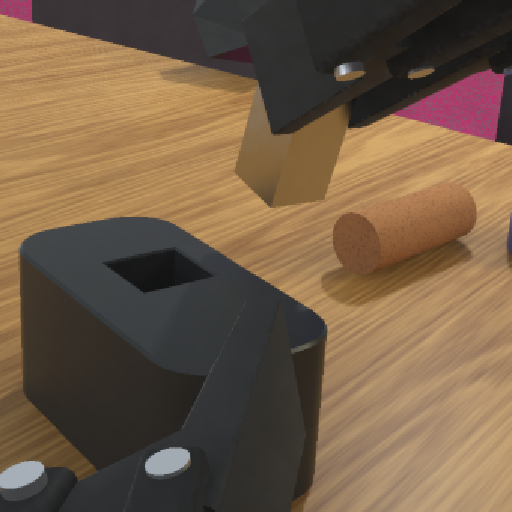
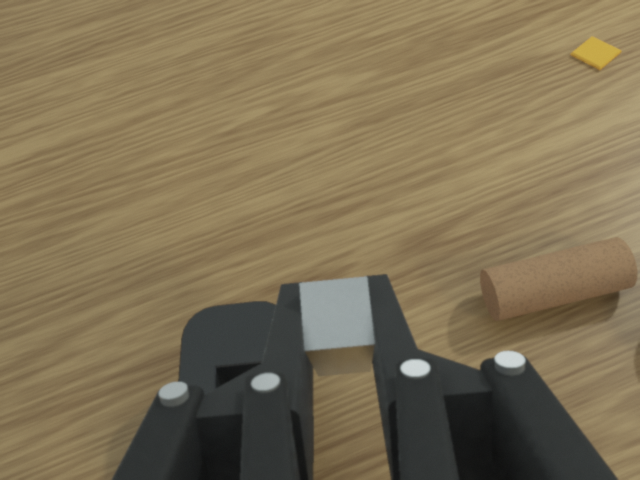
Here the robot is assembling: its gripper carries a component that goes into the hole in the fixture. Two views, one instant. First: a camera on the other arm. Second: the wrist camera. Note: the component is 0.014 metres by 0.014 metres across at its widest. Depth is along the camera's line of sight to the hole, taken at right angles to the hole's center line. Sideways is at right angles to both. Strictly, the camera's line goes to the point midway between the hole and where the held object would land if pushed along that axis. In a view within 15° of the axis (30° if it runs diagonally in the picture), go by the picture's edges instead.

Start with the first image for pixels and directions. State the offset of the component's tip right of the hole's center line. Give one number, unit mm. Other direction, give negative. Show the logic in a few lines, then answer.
Lower end at (279, 186), hole at (160, 268)
Gap along the axis ≈ 10.8 mm
Pushed straight in, it lands at (276, 233)
Its miss has a component of 113.3 px right
Scale that way ≈ 5.0 px/mm
Offset = 113.3 / 5.0 = 22.7 mm
=> 22.7
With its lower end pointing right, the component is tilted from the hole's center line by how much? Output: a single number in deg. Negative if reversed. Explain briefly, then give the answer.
Lower end at (279, 186)
10 mm back along its center line: (291, 146)
If it were straight, that would be at (282, 141)
The difference has a component of 8.5 px right
At about 4.83 px/mm, that's 8.5 / 4.83 = 1.8 mm
Its tail end leans asin(1.8 / 10) = 10° that way, so its lower end points left
=> -10
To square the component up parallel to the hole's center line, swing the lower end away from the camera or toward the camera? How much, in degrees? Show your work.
If it were straight, the component would be seen about 71° from end-on
It's seen about 61° from end-on
Its tail end leans 71 - 61 = 10° toward the camera, so its lower end points away from the camera
=> 10° toward
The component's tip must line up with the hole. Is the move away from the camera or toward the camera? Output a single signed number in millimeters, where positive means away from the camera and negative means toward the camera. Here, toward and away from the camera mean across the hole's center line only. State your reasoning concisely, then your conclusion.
The first image: lower end at (279, 186), hole at (160, 268)
The second image: lower end at (341, 348), hole at (240, 389)
Let g be the gap along the axis, d the offset away from the first image's camera, and s the offset to the right in the first image
s ≈ 22.7 mm
In the first image it looks 17.8 mm out along the axis: 0.91 g + 0.41 d - 0.03 s = 17.8
In the second image it looks 28.4 mm across the axis (right is positive): 0.91 d + 0.41 s = 28.4
Solving: g = 10.9 mm, d = 21.0 mm
=> -21.0
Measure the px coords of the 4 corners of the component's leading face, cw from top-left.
(234, 172), (287, 166), (324, 200), (270, 208)
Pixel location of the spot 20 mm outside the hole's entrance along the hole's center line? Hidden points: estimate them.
(163, 170)
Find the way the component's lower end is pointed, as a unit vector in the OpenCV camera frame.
[-0.32, 0.83, 0.46]
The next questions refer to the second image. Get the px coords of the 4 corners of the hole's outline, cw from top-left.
(215, 367), (266, 361), (266, 412), (213, 417)
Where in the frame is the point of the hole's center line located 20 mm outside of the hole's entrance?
(222, 362)
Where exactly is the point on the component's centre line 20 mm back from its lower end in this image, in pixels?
(339, 334)
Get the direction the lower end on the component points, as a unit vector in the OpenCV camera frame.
[0.06, 0.33, 0.94]
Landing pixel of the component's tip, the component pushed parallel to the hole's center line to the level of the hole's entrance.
(345, 363)
